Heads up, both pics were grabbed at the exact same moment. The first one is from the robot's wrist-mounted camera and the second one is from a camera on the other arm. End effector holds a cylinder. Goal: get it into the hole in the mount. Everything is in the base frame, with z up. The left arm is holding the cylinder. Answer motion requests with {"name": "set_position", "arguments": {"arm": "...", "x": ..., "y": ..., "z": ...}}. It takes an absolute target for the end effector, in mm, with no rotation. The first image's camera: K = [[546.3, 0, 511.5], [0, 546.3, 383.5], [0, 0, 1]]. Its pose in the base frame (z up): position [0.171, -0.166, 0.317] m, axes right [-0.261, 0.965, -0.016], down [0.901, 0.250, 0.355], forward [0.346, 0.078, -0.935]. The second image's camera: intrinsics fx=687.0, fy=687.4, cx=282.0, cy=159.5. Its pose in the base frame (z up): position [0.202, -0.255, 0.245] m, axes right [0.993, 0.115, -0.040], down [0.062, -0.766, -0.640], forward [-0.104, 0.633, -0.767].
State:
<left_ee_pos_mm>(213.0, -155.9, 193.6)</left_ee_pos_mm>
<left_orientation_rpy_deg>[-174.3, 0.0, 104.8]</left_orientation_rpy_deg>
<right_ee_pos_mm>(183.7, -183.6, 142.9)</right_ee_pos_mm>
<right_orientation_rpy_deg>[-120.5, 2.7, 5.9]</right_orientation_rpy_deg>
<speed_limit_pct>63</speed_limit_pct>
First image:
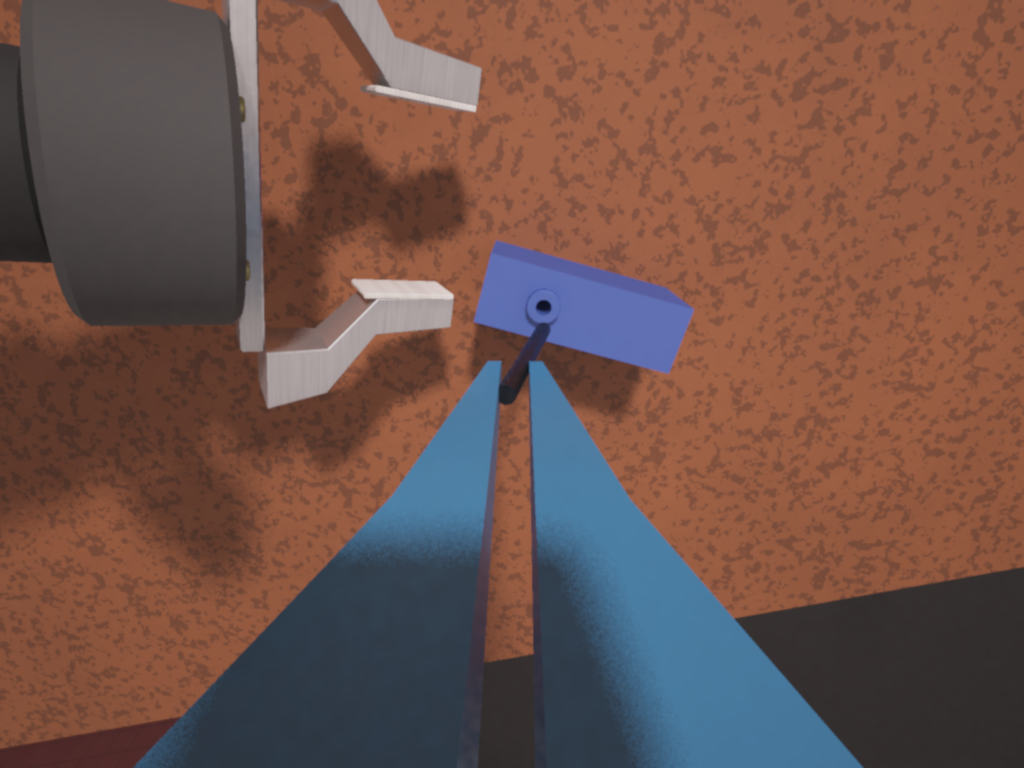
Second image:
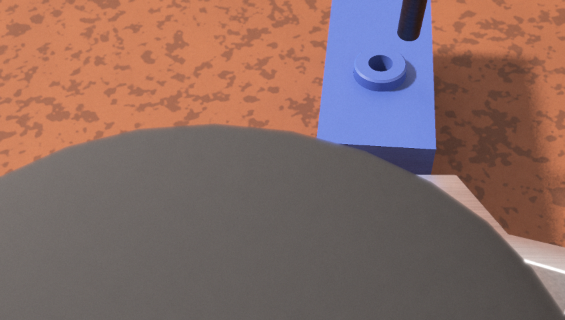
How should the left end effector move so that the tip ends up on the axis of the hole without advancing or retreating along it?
{"name": "set_position", "arguments": {"arm": "left", "x": 208.1, "y": -156.9, "z": 193.6}}
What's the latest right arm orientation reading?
[-120.5, 2.7, 5.9]
